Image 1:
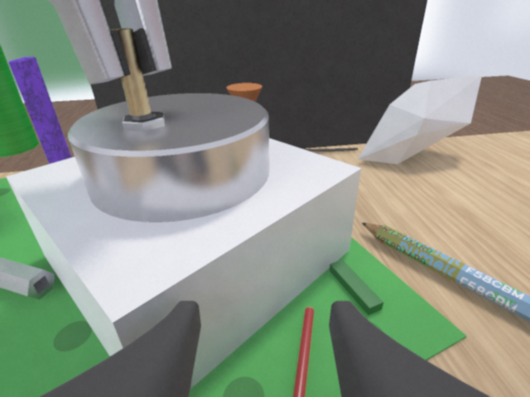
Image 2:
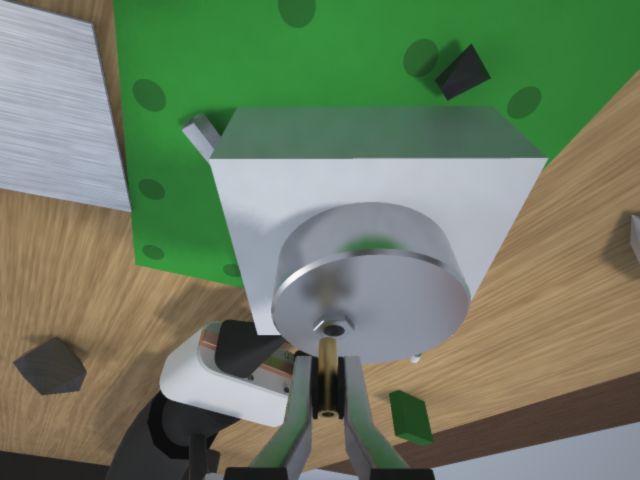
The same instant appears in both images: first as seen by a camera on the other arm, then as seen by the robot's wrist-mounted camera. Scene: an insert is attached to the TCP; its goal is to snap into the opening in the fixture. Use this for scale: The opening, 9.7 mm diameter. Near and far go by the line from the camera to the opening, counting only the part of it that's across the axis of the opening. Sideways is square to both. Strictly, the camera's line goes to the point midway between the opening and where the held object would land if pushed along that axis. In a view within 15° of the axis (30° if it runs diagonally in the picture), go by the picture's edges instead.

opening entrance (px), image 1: (143, 116)
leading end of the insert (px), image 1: (140, 112)
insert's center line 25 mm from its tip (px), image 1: (124, 43)
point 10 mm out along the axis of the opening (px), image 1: (137, 92)
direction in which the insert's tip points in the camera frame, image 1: [0.04, 0.86, 0.51]
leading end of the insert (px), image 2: (327, 341)
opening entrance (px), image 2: (333, 330)
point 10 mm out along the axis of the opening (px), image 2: (334, 352)
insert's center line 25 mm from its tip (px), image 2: (328, 400)
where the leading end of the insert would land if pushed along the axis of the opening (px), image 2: (327, 335)
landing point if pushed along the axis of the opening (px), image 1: (142, 120)
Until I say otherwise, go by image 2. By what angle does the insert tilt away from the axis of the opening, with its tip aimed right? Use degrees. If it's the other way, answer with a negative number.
0
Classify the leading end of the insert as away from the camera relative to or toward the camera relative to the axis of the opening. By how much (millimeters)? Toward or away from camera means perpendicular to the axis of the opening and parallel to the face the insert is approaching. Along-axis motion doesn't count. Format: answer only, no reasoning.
away, 4 mm
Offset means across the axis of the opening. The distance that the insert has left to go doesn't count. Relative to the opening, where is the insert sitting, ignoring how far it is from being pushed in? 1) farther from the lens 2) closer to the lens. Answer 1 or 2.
1
